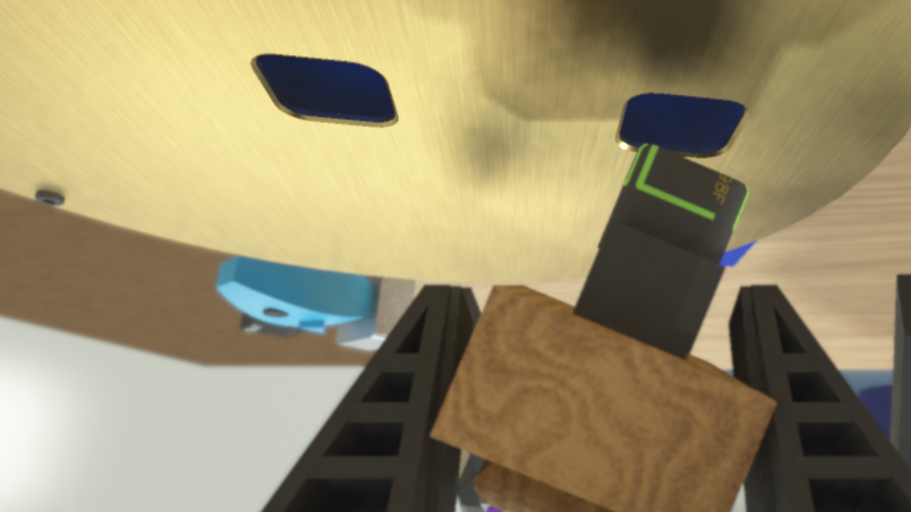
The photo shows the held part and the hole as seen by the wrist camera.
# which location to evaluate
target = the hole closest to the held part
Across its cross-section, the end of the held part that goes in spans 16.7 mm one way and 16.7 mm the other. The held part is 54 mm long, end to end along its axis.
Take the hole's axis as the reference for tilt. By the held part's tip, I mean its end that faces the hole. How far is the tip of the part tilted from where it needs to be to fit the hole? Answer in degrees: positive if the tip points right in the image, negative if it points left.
+21°
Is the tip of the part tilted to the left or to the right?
The tip is tilted to the right.
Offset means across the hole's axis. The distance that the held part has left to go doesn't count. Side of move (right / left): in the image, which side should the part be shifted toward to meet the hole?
Left
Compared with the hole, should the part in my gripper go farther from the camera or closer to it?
It should go farther from the camera.
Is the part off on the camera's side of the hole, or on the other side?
the camera's side
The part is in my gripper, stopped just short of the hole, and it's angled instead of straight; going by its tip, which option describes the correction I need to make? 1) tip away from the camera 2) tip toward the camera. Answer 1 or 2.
1
